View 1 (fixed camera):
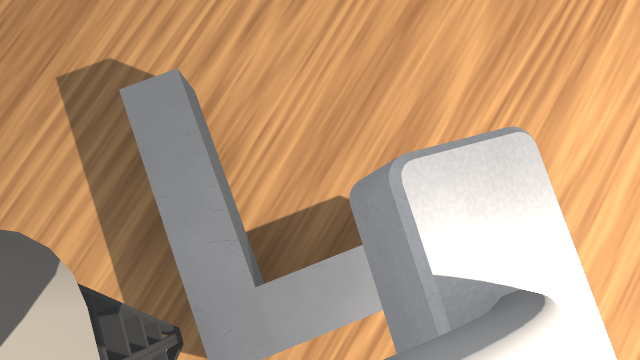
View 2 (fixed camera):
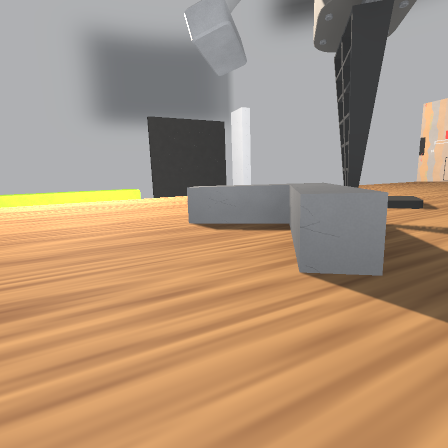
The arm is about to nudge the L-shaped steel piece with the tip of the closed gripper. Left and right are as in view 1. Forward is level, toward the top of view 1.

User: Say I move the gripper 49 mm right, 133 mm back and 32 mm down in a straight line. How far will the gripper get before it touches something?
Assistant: About 51 mm
